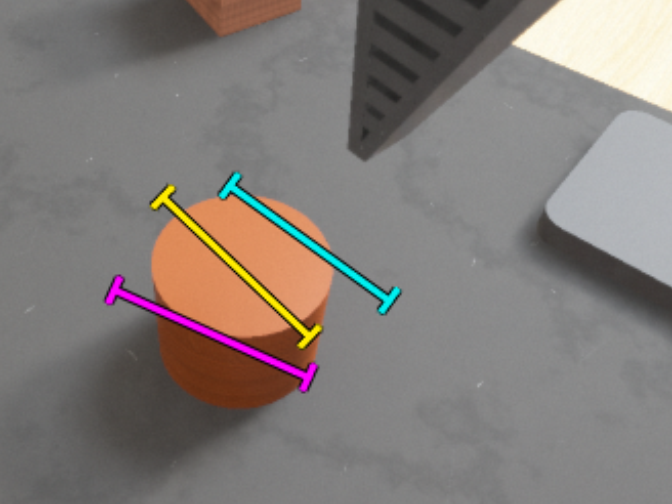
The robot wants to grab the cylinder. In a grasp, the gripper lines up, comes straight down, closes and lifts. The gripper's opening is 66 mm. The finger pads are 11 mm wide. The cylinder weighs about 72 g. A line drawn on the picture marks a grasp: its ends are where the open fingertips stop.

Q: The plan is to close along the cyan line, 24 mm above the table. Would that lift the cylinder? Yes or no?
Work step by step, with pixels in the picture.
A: Open fingertips: (229, 185) and (389, 300)
Way in: clear.
The fingers overlap it by 15 mm from their tips.
They only catch its edge, so the first finger pushes it aside.
Answer: No
